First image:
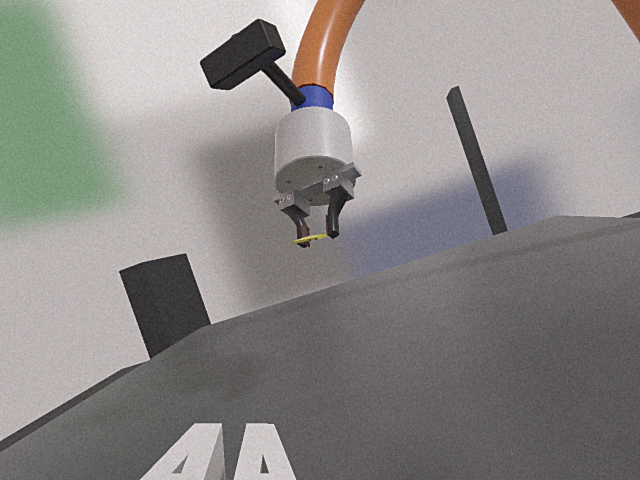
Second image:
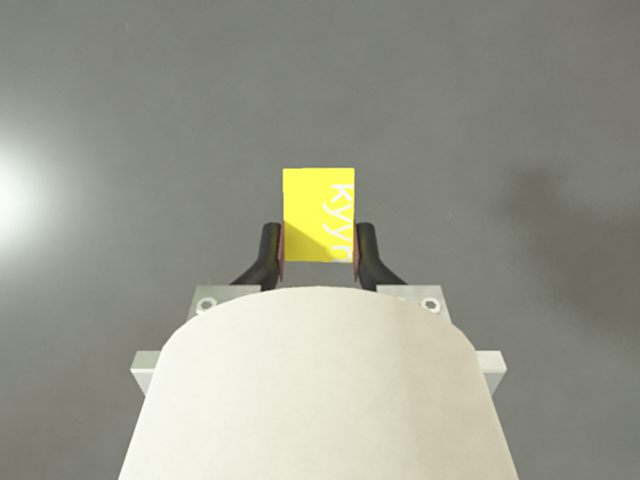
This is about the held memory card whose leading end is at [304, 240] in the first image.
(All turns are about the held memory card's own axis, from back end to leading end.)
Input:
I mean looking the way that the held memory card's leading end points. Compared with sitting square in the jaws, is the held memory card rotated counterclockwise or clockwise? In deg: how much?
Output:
Counterclockwise, 8°
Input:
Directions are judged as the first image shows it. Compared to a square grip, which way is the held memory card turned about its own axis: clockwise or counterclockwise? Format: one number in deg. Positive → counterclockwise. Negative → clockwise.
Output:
-8
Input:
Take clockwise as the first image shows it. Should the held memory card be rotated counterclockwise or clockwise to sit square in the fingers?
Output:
Counterclockwise
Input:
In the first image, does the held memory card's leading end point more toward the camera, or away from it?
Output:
Toward
